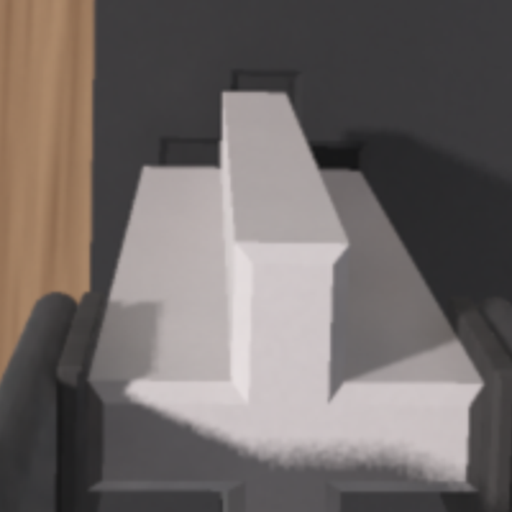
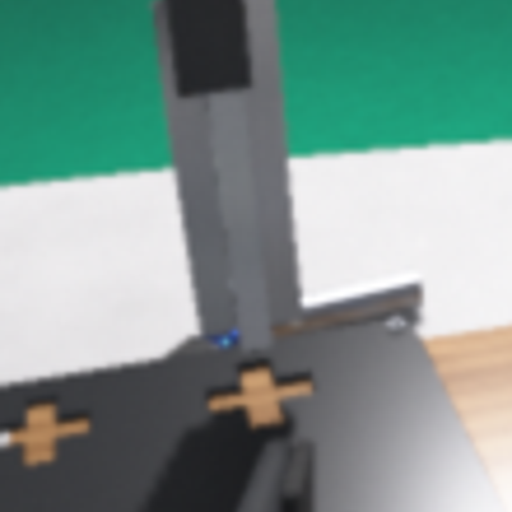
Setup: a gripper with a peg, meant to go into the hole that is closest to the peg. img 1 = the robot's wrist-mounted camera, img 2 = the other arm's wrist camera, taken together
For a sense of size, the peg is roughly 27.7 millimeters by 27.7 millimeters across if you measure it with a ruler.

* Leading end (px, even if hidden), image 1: [251, 197]
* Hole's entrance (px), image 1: [264, 174]
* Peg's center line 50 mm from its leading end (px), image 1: [265, 297]
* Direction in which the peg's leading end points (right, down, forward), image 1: [-0.07, -0.11, 0.99]
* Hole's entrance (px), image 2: [259, 390]
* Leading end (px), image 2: [251, 324]
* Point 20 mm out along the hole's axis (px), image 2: [250, 327]
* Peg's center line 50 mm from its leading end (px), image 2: [228, 148]
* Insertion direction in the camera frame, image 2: [0.02, 0.86, 0.51]
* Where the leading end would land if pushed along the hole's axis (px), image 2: [260, 384]
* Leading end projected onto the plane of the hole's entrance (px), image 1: [247, 171]

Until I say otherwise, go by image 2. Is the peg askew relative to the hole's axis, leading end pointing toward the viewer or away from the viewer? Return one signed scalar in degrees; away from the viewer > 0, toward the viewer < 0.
0

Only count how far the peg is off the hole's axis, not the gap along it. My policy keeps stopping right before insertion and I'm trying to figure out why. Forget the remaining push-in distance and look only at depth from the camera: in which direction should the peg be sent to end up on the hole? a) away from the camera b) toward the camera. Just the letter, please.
b

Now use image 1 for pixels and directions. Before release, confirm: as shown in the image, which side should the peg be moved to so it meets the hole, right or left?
Right

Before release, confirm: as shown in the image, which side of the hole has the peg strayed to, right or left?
Left

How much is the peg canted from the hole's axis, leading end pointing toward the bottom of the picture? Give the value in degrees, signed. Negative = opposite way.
0
